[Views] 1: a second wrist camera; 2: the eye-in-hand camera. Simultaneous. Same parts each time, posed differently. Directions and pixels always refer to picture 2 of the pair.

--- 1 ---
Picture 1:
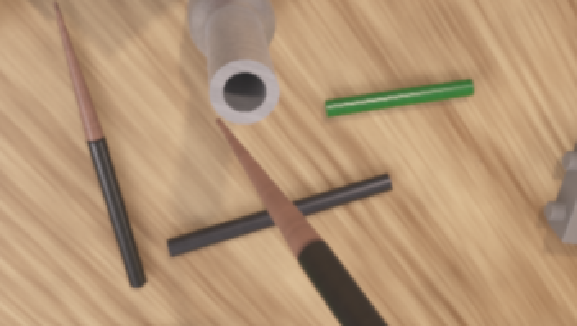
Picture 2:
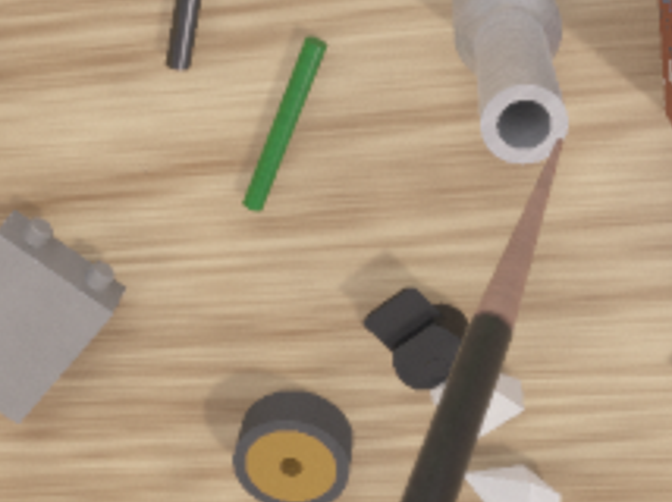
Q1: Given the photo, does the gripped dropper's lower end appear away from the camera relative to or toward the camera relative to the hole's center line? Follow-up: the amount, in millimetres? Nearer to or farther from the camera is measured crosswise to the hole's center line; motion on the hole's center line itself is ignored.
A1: toward, 4.3 mm

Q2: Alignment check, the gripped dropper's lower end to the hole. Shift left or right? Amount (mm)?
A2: left, 6.1 mm

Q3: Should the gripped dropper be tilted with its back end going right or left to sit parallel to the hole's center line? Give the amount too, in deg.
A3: right, 18 degrees
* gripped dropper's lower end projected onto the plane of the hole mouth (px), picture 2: (549, 99)

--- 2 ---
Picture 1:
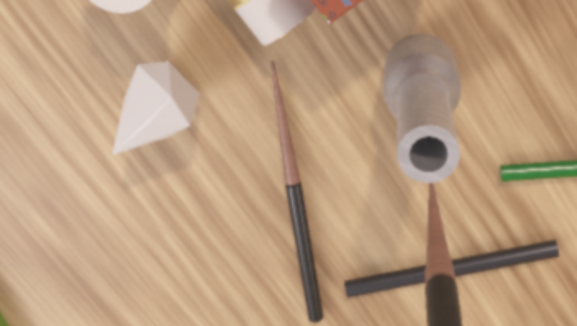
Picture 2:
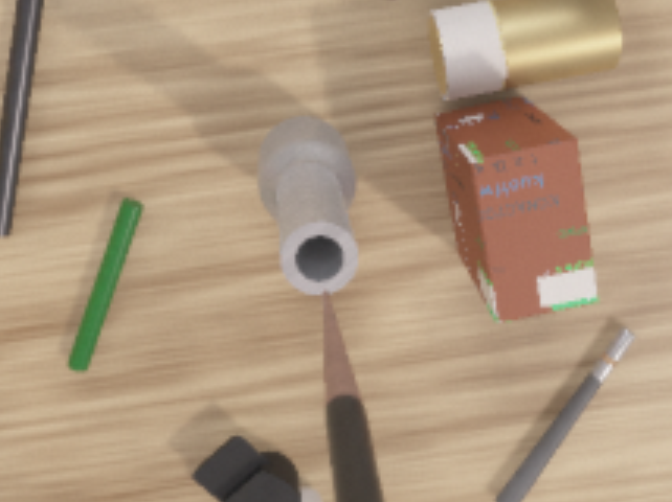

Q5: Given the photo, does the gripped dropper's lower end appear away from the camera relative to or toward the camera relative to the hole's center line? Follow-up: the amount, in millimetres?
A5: toward, 0.1 mm

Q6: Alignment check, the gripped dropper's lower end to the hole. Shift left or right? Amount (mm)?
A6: 0.0 mm

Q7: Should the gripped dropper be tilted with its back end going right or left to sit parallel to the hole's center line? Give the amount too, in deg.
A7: 0 degrees
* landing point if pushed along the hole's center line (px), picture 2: (319, 258)

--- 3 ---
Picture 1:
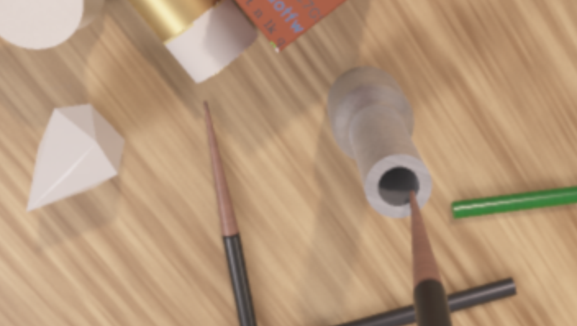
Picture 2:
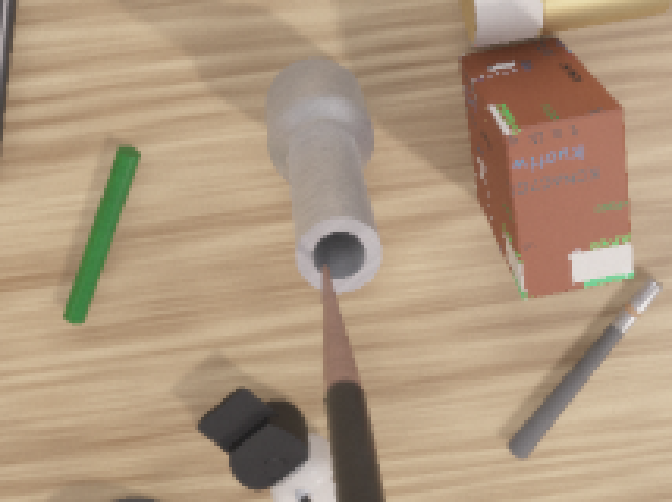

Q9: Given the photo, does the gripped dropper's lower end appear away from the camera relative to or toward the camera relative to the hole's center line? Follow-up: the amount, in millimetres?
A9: away, 1.9 mm

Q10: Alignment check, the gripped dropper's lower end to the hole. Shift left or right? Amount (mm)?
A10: right, 3.3 mm
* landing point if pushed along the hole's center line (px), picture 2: (324, 266)

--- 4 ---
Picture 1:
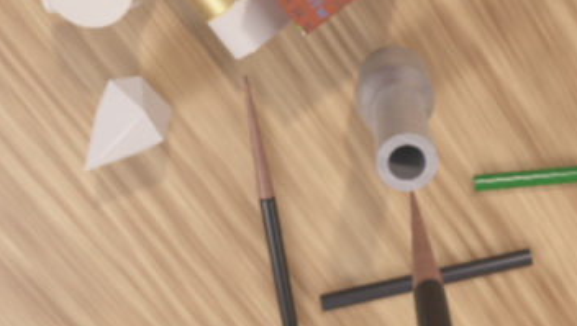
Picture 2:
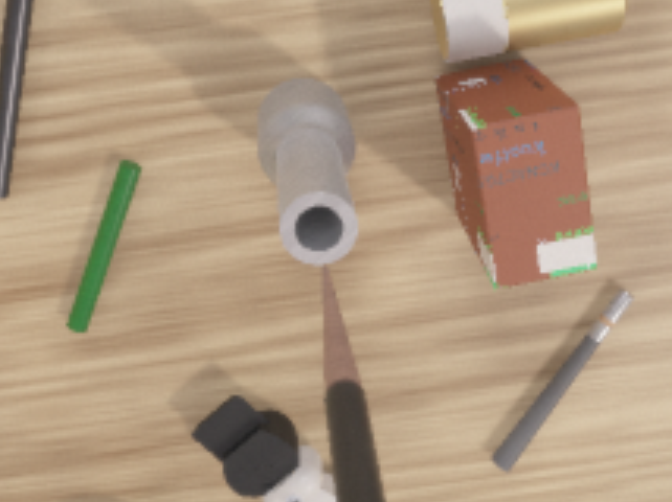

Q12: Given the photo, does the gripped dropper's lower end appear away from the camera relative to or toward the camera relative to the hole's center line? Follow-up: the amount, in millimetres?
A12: 0.0 mm

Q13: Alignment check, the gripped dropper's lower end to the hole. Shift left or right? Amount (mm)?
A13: 0.0 mm

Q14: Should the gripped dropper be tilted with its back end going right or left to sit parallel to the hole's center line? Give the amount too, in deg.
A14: 0 degrees
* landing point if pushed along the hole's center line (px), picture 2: (319, 228)

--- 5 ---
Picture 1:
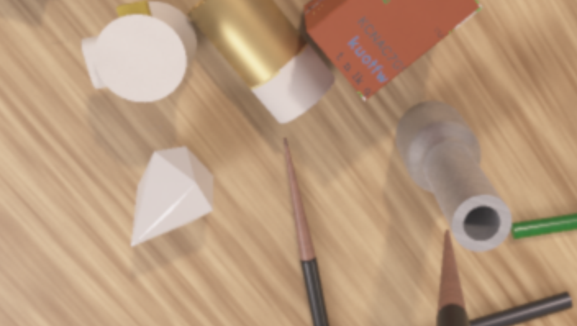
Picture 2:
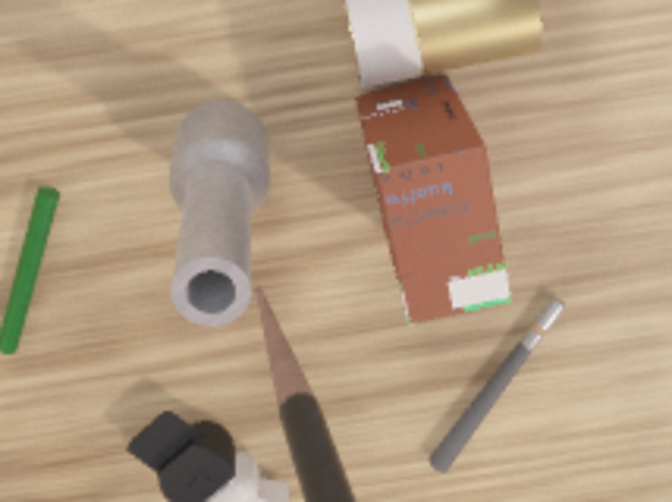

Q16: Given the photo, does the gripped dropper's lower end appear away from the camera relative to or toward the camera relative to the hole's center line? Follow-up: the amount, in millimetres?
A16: toward, 10.4 mm

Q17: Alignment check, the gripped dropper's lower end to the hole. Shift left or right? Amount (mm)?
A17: left, 9.9 mm

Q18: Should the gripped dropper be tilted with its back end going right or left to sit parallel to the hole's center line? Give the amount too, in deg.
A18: left, 7 degrees
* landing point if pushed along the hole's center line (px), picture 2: (257, 252)

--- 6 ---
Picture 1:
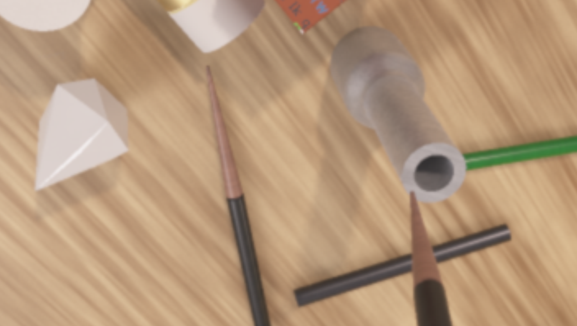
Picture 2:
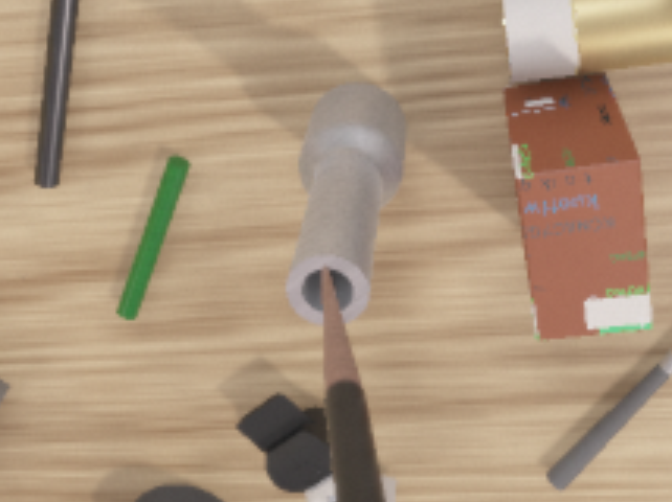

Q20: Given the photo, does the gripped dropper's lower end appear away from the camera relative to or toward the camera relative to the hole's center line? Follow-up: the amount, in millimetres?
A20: toward, 7.5 mm

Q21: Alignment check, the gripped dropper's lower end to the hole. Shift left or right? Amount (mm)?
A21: right, 1.4 mm

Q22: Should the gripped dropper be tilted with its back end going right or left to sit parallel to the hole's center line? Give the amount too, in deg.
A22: left, 8 degrees
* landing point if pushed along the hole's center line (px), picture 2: (326, 260)
